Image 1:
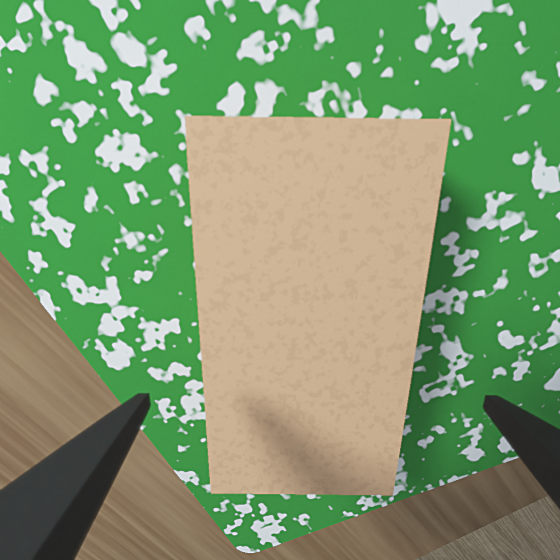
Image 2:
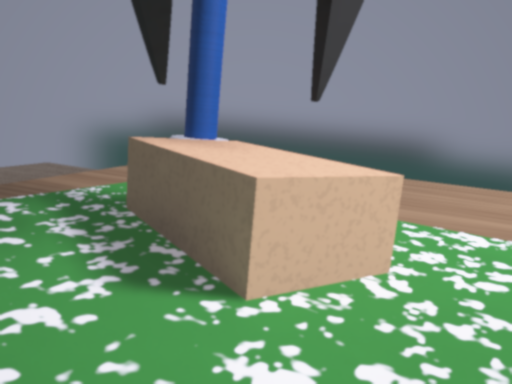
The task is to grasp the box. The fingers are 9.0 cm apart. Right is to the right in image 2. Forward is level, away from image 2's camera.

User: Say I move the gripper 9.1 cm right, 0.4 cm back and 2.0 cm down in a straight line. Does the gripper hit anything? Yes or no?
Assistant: No
